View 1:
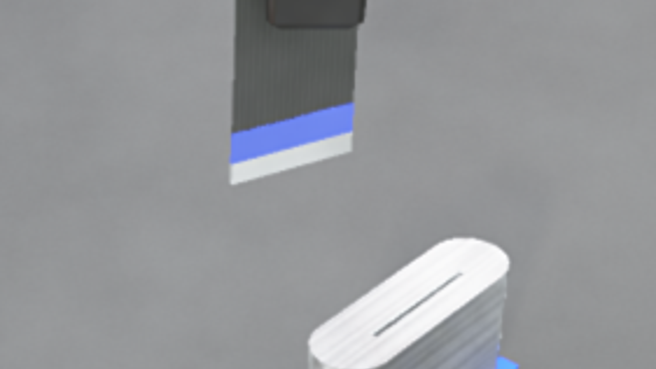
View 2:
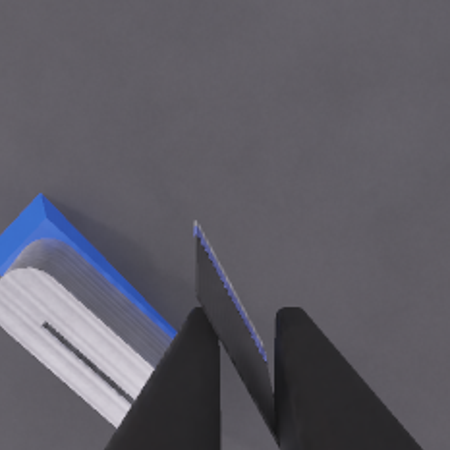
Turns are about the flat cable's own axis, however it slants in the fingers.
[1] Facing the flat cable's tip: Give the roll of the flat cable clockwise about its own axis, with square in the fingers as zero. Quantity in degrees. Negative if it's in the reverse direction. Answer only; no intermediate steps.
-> 27
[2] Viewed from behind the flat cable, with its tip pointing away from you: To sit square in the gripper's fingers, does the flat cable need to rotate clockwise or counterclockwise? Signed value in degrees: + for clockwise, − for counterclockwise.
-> 27
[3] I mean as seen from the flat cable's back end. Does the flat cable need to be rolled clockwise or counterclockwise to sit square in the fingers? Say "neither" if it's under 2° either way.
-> Clockwise
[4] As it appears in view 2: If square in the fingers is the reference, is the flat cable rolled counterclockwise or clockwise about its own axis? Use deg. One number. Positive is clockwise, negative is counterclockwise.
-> -27
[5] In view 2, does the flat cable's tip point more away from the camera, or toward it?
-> Away
